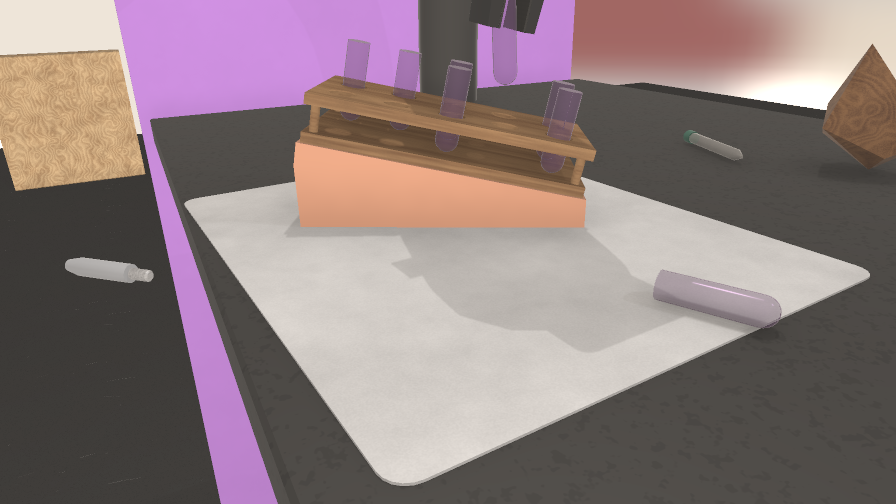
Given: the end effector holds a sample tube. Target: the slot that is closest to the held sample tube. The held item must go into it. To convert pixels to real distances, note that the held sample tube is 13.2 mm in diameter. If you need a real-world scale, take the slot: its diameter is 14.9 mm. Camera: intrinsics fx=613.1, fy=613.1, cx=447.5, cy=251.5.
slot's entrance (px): (505, 125)
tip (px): (505, 84)
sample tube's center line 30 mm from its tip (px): (504, 26)
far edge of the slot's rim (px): (505, 123)
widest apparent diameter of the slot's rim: 26 px
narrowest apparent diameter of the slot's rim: 5 px
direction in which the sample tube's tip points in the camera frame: [0.06, 0.94, 0.35]
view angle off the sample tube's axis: 85 deg
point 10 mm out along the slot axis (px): (509, 108)
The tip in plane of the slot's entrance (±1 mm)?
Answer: no
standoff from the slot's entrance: 21.8 mm
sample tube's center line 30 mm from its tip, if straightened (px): (518, 27)
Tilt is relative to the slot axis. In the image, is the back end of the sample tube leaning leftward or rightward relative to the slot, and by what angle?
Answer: Leftward, 14°
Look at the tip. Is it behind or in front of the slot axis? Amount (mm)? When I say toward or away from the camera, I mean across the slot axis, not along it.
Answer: Hard to tell from this view: probably between 1.0 mm in front and 12.0 mm behind. A closer look or another angle would help.
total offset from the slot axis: 5.0 mm
